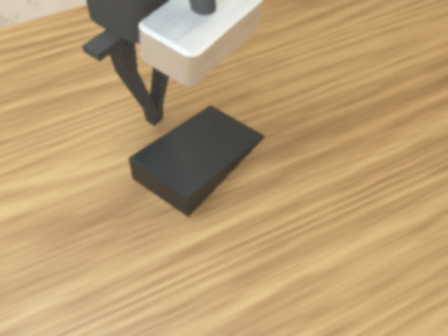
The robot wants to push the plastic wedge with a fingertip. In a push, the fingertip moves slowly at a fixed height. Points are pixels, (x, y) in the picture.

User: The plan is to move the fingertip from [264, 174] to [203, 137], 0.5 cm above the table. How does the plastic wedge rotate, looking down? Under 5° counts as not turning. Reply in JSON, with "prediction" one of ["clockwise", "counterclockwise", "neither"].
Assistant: {"prediction": "counterclockwise"}
